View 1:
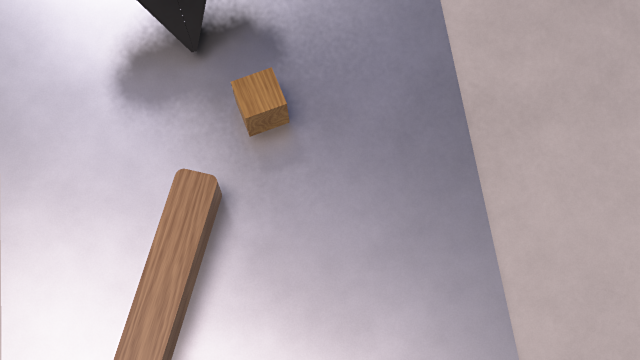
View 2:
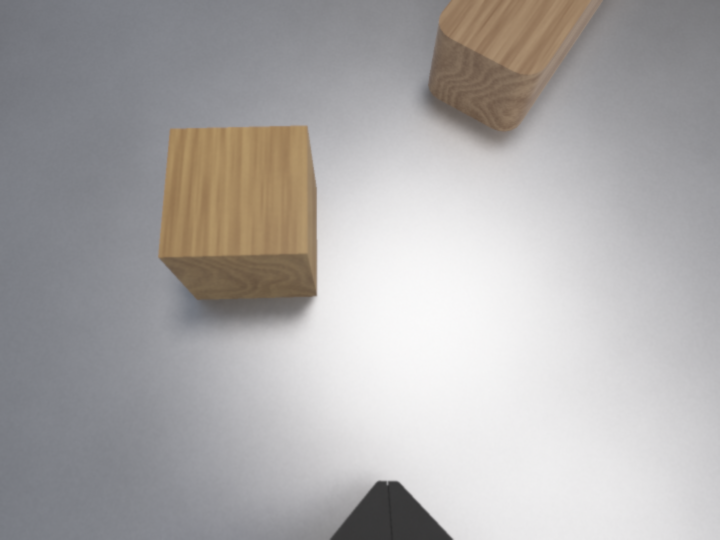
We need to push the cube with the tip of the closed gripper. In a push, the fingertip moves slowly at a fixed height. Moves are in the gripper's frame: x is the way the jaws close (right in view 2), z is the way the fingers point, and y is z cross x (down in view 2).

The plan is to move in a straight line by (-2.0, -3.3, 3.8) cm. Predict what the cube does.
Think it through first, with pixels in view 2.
The push goes from (387, 488) to (300, 257).
In view 2, it goes mostly up.
The center of mass is at (248, 218). Projected to the push's height, it's at (253, 229).
The push's line passes right of the center of mass.
Pushing up, right of the center of mass, turns it counterclockwise.
Answer: It slides, and turns counterclockwise by about 15° (seen from above).
